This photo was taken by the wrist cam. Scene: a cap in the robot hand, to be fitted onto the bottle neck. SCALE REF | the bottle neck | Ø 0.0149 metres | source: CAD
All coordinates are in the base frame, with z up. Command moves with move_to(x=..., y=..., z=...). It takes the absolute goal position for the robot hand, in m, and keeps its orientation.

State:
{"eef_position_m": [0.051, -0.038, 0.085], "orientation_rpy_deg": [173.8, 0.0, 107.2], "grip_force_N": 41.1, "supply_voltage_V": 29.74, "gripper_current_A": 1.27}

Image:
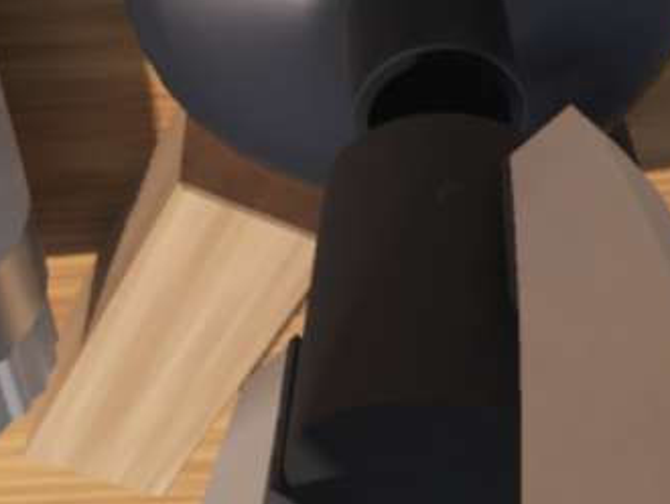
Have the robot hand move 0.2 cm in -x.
move_to(x=0.049, y=-0.038, z=0.085)
